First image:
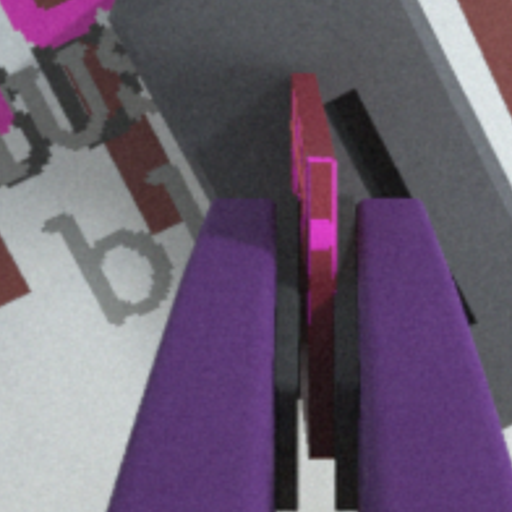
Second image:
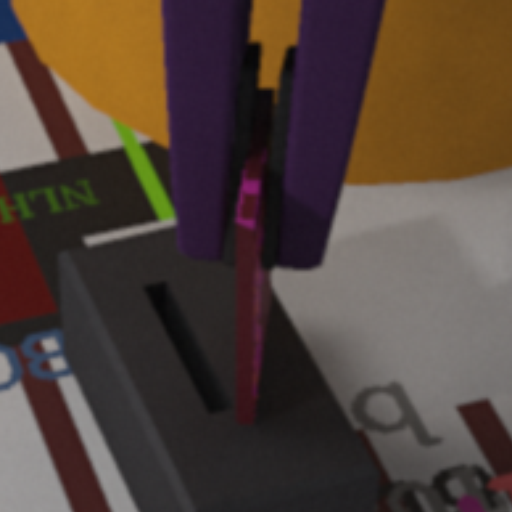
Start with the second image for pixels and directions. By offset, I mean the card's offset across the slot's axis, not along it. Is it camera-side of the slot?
Yes.
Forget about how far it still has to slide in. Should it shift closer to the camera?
No
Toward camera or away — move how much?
2.3 mm away from the camera.
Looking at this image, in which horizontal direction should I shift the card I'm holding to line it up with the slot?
To the left.
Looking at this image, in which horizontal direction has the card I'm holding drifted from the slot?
To the right.
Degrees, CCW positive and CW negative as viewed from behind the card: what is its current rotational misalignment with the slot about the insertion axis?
-27°
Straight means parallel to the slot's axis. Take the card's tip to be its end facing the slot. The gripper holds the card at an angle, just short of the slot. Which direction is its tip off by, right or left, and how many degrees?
Right, 2 degrees
